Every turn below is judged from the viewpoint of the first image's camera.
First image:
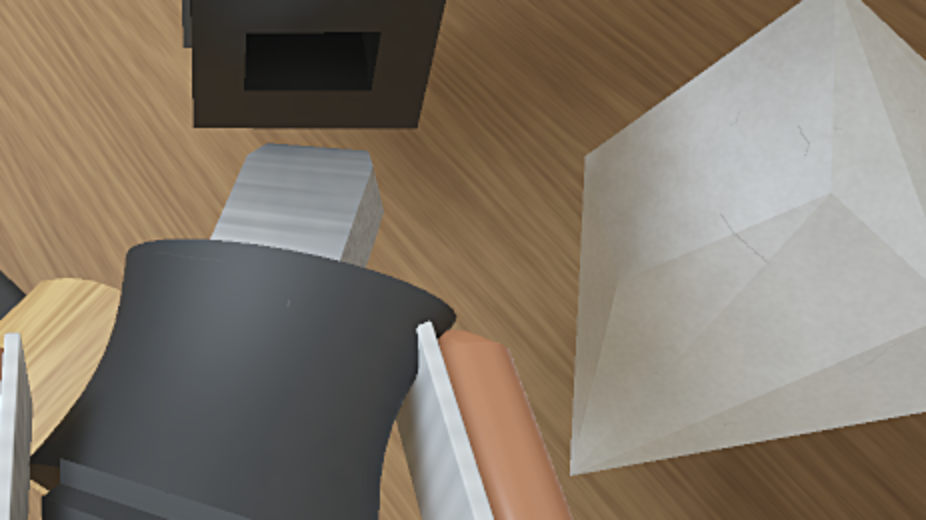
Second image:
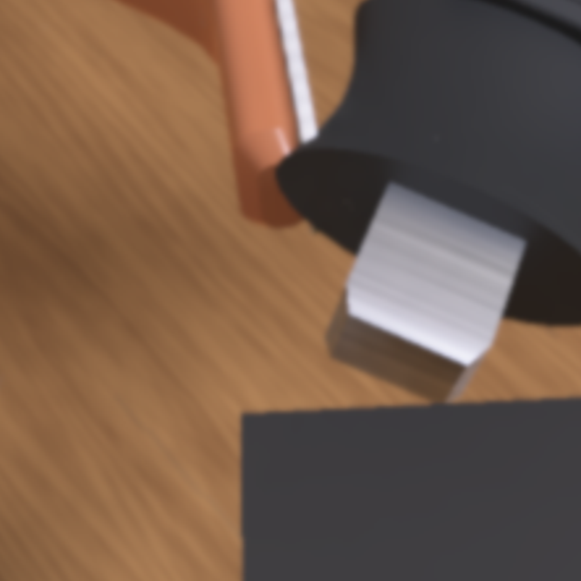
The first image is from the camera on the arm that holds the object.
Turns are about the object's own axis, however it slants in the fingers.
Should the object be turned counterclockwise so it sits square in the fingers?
No
